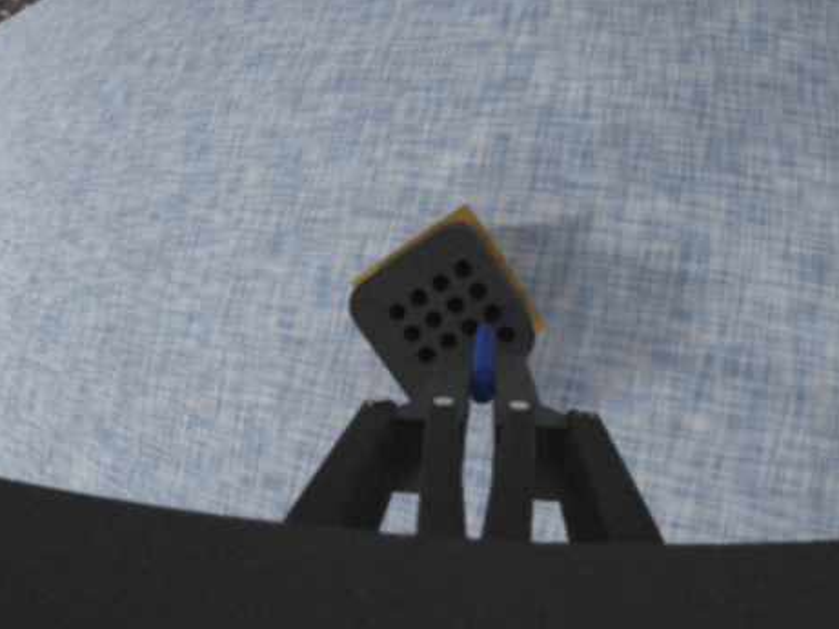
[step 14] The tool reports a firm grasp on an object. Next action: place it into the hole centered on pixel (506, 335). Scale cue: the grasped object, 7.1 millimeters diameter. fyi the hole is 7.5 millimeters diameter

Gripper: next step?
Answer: Move the object 8.8 mm to the right and 1.4 mm toward the bottom of the picture. Then push it straight in.
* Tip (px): [485, 332]
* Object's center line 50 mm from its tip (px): [483, 369]
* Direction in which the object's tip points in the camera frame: [0.07, -0.30, 0.95]
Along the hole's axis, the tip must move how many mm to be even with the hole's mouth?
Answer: Unclear when looking along the axis: probably 0 to 20 mm. A side view would settle it.
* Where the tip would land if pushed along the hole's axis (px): [485, 331]
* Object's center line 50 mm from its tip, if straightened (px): [483, 369]
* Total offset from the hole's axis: 8.9 mm
